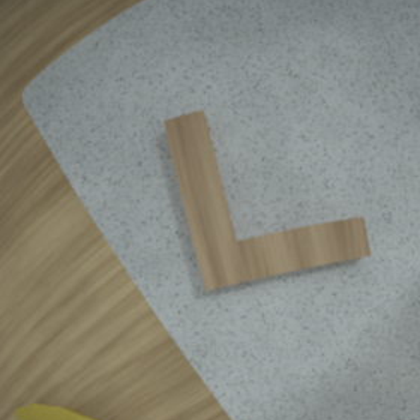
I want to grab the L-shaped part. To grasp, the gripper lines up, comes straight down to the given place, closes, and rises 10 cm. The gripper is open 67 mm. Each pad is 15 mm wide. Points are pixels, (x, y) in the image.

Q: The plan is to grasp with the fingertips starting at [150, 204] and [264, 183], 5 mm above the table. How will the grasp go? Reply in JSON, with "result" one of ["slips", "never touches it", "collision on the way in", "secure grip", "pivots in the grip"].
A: {"result": "secure grip"}
